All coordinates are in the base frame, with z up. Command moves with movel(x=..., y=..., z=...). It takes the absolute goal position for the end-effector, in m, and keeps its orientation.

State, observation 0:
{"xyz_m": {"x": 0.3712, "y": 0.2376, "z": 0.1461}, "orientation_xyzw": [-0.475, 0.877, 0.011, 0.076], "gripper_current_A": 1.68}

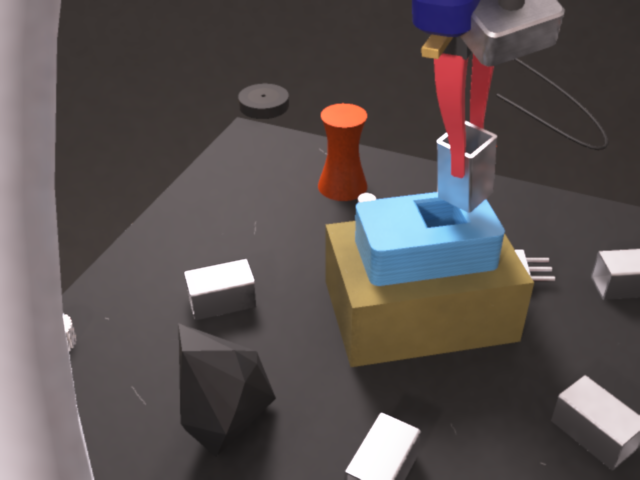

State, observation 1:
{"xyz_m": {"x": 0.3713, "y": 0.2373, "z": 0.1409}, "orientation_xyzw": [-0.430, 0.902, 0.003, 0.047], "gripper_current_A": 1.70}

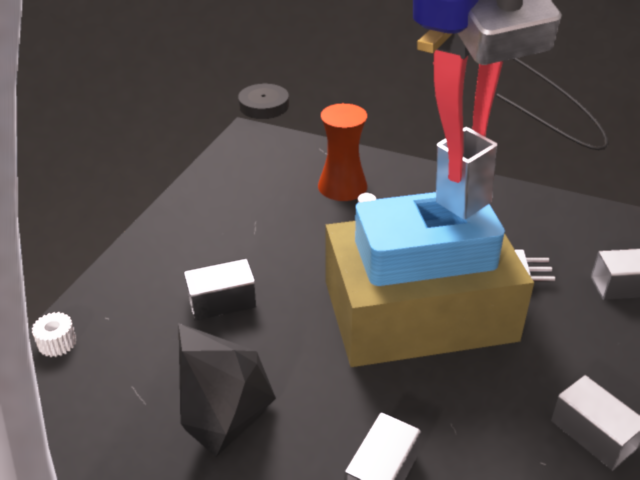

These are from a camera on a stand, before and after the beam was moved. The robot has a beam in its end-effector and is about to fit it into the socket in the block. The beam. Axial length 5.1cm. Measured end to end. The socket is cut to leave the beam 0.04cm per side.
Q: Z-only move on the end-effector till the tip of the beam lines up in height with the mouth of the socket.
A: movel(x=0.3713, y=0.2373, z=0.1288)
